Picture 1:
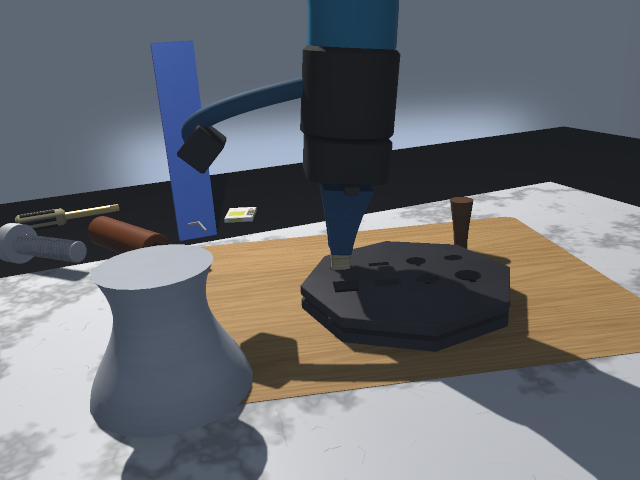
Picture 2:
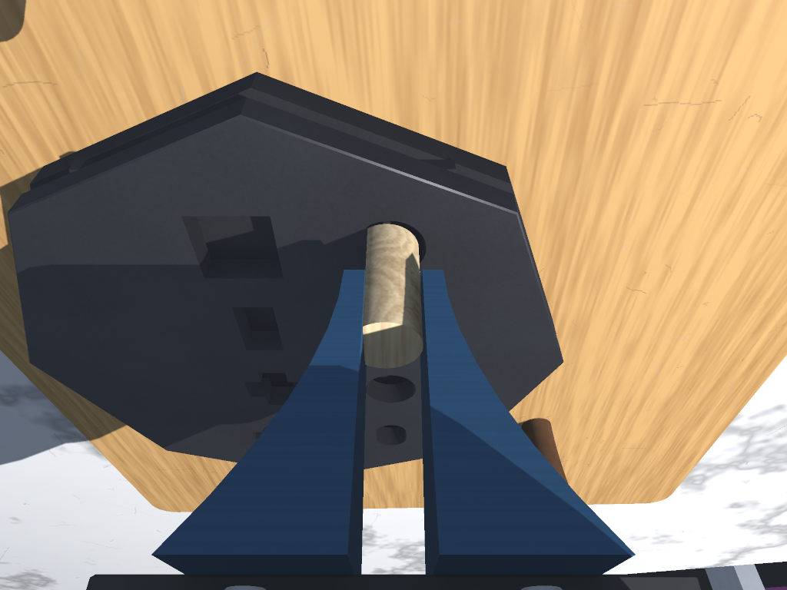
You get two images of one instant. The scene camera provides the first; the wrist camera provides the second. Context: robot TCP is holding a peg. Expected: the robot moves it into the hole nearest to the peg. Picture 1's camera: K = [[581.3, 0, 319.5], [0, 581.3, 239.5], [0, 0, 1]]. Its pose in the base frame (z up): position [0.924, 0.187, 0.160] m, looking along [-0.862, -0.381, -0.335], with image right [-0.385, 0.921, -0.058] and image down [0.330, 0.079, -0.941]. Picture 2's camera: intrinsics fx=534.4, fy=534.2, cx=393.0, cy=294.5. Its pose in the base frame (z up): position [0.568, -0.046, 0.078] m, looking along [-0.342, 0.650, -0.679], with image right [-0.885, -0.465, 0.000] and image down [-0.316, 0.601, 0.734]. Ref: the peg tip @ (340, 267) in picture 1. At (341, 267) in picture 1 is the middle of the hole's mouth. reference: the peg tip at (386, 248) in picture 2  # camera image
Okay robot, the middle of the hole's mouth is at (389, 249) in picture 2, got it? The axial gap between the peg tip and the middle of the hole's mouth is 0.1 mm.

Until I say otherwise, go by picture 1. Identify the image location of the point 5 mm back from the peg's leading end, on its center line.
(340, 261)
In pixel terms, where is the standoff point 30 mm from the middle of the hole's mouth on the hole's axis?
(339, 231)
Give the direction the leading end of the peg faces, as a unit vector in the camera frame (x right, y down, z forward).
[0.06, 0.94, 0.33]
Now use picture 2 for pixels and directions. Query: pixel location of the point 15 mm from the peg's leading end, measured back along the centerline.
(386, 295)
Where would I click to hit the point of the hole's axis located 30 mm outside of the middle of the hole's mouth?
(389, 352)
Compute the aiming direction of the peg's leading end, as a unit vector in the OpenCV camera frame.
[0.00, -0.73, 0.68]
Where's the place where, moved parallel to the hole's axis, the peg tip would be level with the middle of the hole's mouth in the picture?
(386, 248)
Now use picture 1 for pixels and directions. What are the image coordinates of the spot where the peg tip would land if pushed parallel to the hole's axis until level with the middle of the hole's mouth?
(340, 267)
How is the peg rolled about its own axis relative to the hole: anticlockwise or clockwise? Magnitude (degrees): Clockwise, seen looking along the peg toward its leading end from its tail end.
0 degrees
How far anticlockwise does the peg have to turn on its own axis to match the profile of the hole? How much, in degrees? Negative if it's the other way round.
0
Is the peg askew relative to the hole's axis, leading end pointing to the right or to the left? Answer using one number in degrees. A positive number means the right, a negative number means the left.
0
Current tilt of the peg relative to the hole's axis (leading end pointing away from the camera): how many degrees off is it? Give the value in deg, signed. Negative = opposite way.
0
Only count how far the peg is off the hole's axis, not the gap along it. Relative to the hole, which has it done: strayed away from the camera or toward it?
toward
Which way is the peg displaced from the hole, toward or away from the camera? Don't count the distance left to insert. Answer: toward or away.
toward
